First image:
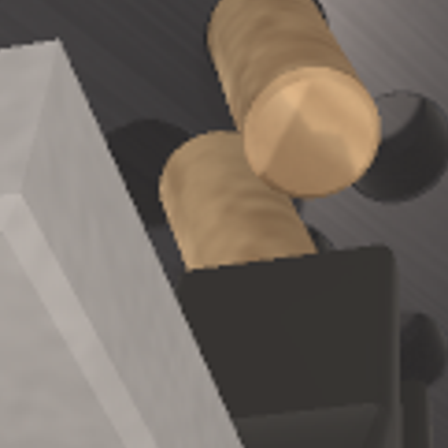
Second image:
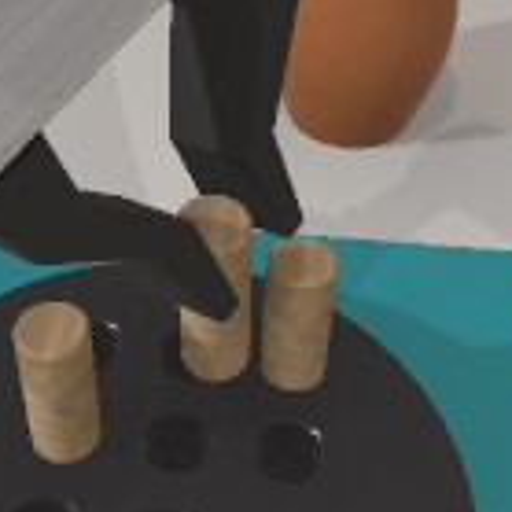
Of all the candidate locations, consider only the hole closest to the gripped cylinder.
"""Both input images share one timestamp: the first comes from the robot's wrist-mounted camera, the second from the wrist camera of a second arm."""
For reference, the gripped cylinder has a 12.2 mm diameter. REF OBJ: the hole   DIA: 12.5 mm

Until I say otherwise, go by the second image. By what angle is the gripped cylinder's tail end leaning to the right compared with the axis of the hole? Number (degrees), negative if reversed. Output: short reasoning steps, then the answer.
Leading end at [215, 353]
30 mm back along its center line: [214, 256]
If it were straight, that would be at [217, 236]
The difference has a component of 3.9 px to the left
At about 6.15 px/mm, that's 3.9 / 6.15 = 0.6 mm
Its tail end leans asin(0.6 / 30) = 1° that way, so its leading end points to the right
=> -1
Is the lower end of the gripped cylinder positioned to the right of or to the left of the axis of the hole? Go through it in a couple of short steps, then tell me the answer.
Leading end at [215, 353], hole at [189, 353]
Gap along the axis ≈ 5.4 mm
Pushed straight in, it lands at [215, 372]
Its miss has a component of 26.0 px to the right
Scale that way ≈ 5.31 px/mm
Offset = 26.0 / 5.31 = 4.9 mm
=> right
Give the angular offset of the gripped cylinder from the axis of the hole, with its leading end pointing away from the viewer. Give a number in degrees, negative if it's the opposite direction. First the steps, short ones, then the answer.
If it were straight, the gripped cylinder would be seen about 39° from end-on
It's seen about 31° from end-on
Its tail end leans 39 - 31 = 8° toward the viewer, so its leading end points away from the viewer
=> 8
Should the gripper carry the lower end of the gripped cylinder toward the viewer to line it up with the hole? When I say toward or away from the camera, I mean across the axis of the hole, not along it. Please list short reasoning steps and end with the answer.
The second image: leading end at [215, 353], hole at [189, 353]
The first image: leading end at [215, 180], hole at [151, 176]
Let g be the gap along the axis, d the offset away from the second image's camera, and s the offset to the right in the second image
s ≈ 4.9 mm
In the second image it looks -0.1 mm out along the axis: 0.63 g + 0.77 d - 0.02 s = -0.1
In the first image it looks 1.5 mm out along the axis: 0.4 g - 0.61 d - 0.69 s = 1.5
Solving: g = 5.4 mm, d = -4.4 mm
=> no
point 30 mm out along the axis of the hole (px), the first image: [174, 309]
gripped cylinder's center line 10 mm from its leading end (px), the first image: [237, 228]
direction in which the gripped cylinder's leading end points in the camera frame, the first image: [-0.31, -0.59, 0.74]
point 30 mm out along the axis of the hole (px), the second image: [188, 240]
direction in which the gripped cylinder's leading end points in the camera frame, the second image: [0.01, 0.66, 0.75]
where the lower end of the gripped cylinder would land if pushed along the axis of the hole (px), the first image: [210, 160]
